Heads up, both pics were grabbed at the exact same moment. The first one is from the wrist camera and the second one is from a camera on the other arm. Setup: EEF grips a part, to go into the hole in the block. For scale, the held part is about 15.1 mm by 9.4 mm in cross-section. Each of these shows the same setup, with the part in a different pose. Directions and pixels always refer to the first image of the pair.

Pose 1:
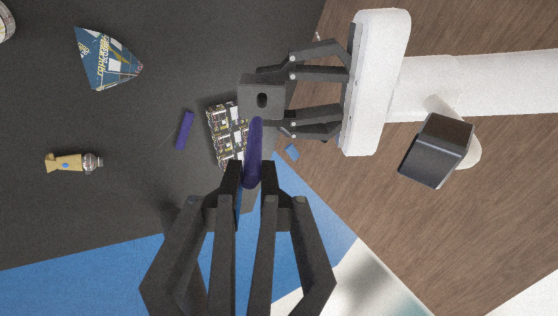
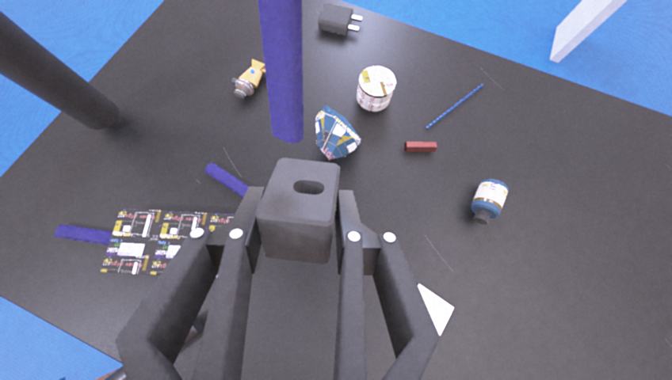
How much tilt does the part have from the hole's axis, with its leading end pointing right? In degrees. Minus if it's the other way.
0.0
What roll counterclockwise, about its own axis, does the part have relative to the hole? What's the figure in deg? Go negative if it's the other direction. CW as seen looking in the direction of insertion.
-29.1
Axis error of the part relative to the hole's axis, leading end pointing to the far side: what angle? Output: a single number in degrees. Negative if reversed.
0.0
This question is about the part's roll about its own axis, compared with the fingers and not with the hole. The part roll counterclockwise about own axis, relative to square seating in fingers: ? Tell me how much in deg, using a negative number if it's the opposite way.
-29.1
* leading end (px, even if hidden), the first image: [255, 122]
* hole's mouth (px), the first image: [262, 100]
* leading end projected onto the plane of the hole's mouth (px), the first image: [256, 110]

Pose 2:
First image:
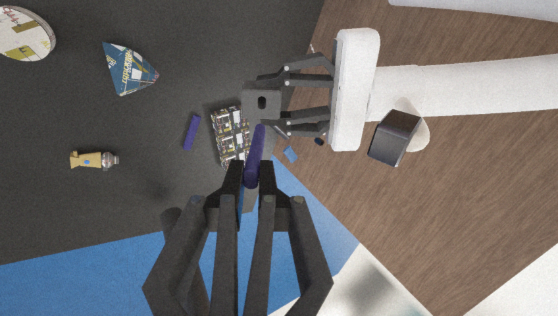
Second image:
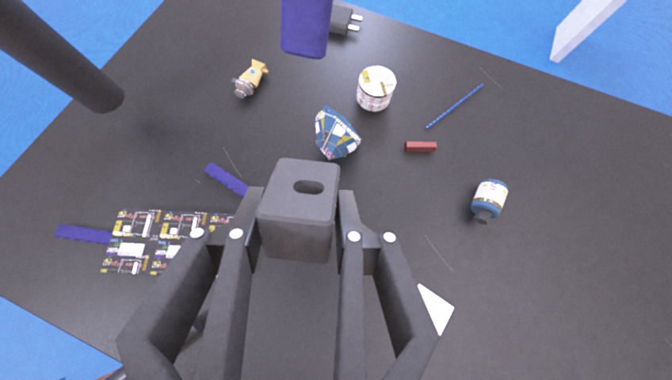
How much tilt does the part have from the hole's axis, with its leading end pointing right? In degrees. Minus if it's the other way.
3.7
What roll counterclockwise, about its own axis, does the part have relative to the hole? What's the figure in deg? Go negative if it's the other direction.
0.0
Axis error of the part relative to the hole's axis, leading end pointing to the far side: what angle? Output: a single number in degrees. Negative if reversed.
5.1
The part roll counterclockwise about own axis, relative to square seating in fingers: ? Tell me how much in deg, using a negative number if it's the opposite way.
-0.2
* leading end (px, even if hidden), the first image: [260, 130]
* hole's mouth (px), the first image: [261, 102]
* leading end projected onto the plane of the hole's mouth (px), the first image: [261, 104]
